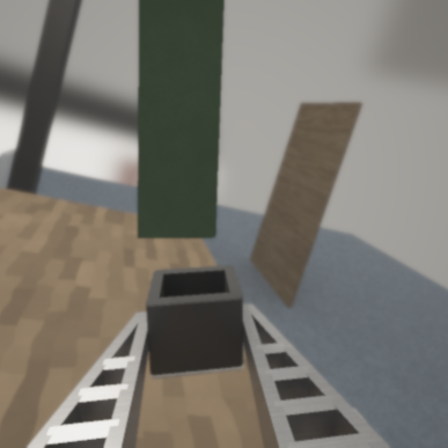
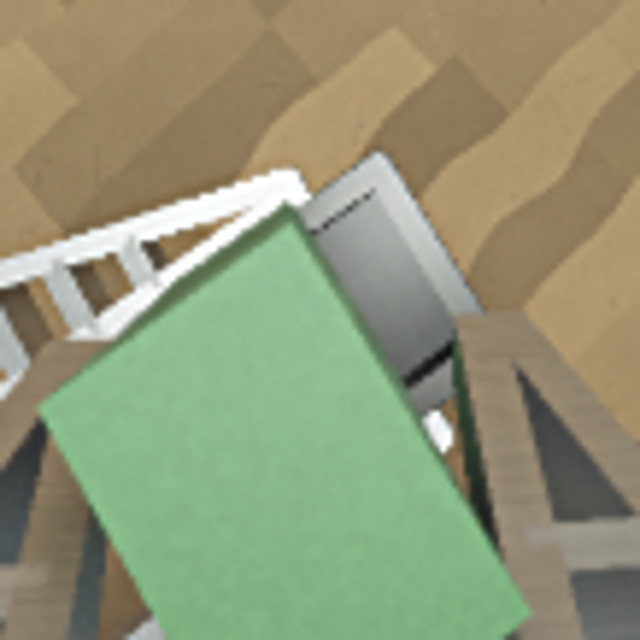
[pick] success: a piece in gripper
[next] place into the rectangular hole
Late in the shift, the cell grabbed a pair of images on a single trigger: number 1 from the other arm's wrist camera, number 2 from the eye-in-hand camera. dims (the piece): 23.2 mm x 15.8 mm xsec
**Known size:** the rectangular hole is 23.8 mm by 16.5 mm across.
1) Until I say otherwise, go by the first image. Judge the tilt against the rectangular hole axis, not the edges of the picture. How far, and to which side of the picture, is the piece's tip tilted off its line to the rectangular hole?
3° to the left

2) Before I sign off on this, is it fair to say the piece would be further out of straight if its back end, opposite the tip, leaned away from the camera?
Yes

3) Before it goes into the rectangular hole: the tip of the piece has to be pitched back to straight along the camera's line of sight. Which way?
Away from the lens

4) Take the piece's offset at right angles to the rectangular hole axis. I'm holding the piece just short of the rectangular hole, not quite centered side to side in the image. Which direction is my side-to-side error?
Leftward.

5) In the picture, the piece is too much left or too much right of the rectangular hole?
Too much left

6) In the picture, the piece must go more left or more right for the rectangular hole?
More right

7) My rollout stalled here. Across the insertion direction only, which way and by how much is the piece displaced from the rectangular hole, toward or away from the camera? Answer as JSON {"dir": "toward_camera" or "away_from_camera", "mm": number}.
{"dir": "toward_camera", "mm": 8.6}

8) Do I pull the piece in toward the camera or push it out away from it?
Push it out away from the camera, 8.6 mm.
